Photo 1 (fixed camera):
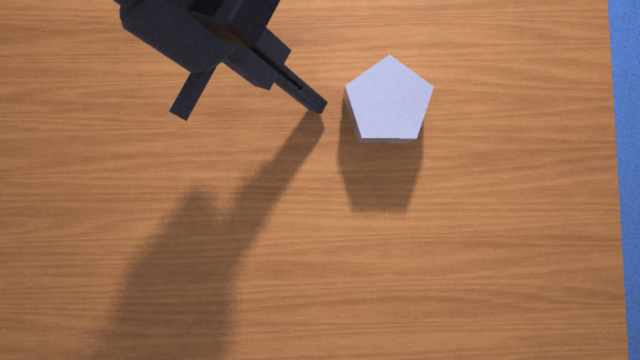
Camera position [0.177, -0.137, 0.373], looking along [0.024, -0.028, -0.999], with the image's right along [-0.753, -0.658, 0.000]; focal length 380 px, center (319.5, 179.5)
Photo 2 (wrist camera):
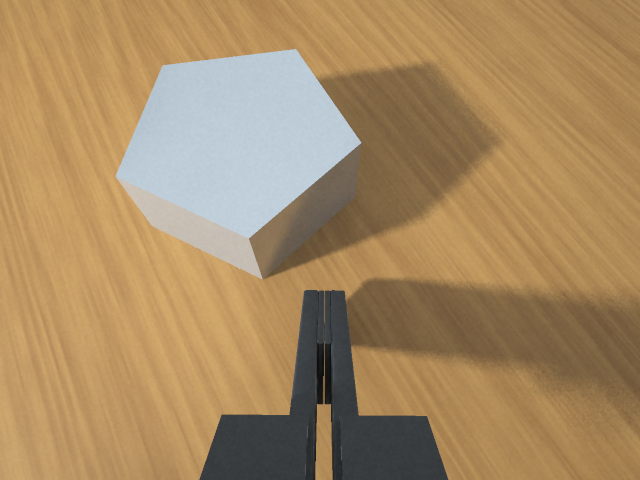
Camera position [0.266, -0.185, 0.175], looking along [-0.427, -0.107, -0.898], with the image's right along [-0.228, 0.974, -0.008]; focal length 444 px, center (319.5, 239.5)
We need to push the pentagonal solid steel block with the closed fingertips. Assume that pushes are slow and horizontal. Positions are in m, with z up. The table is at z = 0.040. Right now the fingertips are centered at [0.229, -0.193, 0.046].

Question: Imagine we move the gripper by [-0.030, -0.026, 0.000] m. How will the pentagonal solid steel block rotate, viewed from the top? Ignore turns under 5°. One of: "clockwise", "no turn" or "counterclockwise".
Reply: no turn
